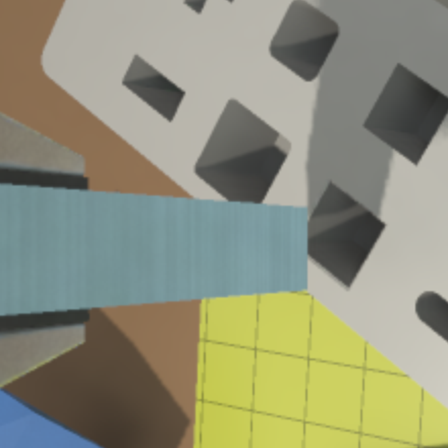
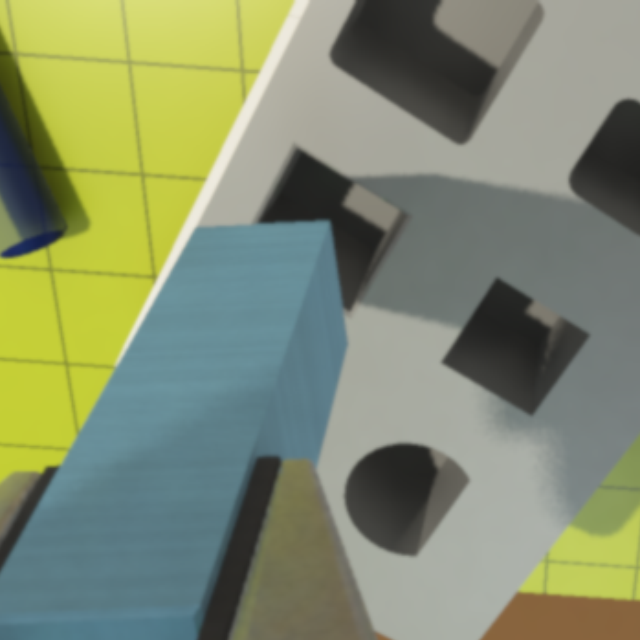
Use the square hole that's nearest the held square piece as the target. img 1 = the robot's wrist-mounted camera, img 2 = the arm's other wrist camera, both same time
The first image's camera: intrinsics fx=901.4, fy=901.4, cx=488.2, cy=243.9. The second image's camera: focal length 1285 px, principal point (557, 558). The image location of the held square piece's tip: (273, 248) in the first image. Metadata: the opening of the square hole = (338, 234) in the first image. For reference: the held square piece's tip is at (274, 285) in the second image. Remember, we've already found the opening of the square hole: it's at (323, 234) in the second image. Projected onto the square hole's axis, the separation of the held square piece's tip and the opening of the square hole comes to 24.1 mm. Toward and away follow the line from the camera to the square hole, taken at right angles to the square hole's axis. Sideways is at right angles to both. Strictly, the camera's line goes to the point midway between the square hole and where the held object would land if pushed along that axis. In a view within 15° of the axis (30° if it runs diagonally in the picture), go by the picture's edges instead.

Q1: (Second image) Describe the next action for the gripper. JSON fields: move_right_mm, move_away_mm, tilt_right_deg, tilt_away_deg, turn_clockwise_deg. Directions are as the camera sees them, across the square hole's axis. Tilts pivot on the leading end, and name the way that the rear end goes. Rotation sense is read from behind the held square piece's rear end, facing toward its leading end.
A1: {"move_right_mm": 2.7, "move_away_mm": -0.1, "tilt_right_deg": -3, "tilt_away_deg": 0, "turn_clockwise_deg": 35}
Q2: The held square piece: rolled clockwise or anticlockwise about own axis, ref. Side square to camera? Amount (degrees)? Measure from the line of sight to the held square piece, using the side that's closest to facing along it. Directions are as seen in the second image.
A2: anticlockwise, 29 degrees
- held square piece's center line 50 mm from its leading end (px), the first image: (102, 249)
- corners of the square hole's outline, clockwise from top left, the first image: (328, 181), (385, 224), (347, 288), (293, 244)
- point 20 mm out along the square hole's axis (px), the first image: (289, 237)
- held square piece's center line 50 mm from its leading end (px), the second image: (198, 479)
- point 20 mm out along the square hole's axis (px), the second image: (298, 283)
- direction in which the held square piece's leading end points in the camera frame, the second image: [-0.02, -0.58, 0.81]
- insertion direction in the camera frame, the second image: [0.03, -0.56, 0.83]
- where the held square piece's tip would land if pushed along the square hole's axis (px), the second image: (307, 225)
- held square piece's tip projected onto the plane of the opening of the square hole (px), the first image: (333, 244)
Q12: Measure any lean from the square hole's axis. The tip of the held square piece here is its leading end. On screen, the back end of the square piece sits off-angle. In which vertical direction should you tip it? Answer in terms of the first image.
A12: Down
